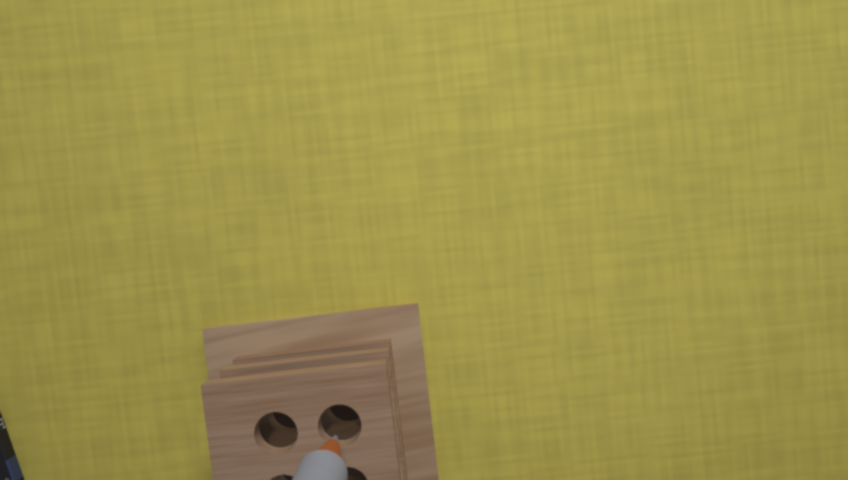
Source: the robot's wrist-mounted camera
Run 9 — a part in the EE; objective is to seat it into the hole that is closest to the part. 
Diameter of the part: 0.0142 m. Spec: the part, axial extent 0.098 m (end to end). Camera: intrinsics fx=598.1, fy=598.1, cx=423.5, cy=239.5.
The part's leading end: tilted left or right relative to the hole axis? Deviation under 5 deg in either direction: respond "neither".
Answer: neither
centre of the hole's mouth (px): [339, 425]
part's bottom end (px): [335, 437]
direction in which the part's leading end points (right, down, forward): [-0.01, -0.04, 1.00]
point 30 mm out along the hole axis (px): [326, 462]
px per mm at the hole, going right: 2.9
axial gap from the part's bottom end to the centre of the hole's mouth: 7.7 mm
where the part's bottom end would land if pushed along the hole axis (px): [338, 428]
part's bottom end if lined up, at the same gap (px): [336, 434]
